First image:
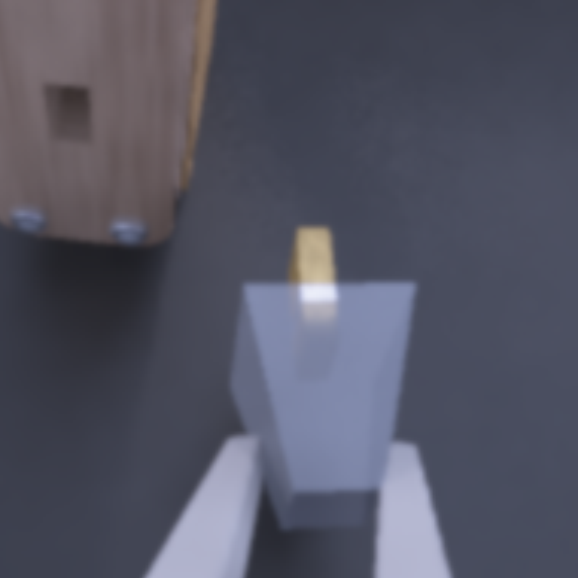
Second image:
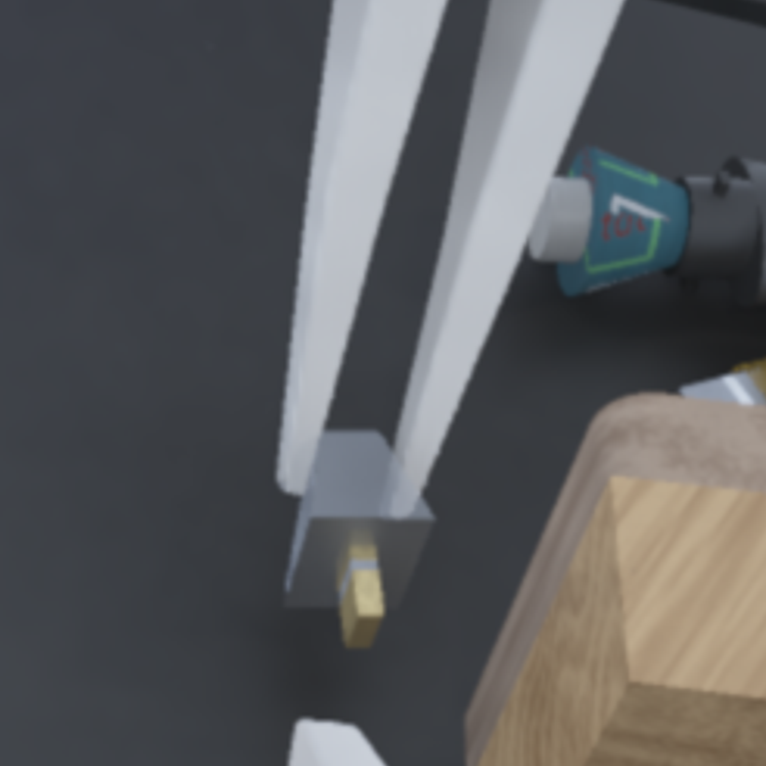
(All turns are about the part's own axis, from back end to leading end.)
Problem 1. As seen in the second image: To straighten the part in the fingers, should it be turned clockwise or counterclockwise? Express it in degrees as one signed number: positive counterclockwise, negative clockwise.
-10
